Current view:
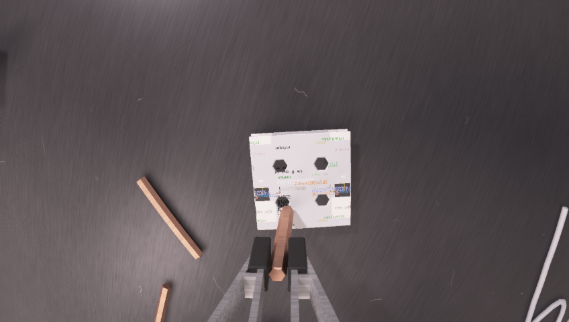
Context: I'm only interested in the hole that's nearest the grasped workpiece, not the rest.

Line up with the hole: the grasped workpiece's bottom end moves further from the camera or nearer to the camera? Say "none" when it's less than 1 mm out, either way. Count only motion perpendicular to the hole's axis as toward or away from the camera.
Nearer
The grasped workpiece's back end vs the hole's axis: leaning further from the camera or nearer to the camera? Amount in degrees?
Further, 0.1°
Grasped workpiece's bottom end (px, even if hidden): (287, 211)
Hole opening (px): (282, 202)
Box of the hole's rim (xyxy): [275, 196, 289, 208]
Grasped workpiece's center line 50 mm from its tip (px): (280, 252)
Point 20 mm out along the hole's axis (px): (281, 215)
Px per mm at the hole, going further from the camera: 1.5
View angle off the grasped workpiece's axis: 23.3°
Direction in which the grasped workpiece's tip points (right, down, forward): [0.07, -0.23, 0.97]
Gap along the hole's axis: 3.7 mm
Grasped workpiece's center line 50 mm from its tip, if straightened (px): (286, 252)
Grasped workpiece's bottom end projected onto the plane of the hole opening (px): (287, 208)
